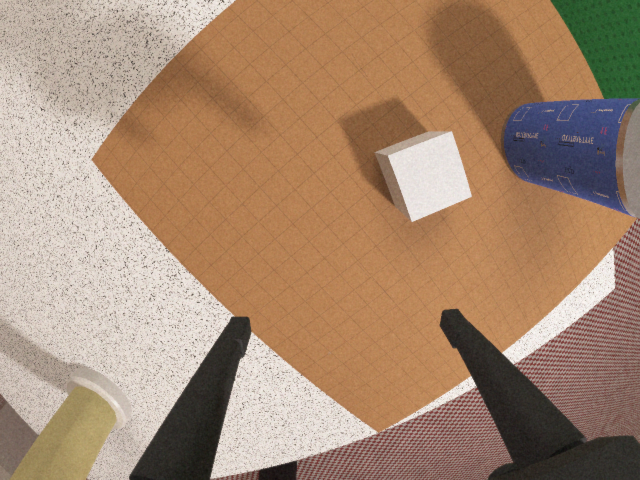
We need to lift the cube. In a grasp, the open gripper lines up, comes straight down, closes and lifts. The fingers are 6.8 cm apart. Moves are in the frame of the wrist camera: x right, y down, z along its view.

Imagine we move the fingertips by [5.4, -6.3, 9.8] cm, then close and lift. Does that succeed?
Yes.
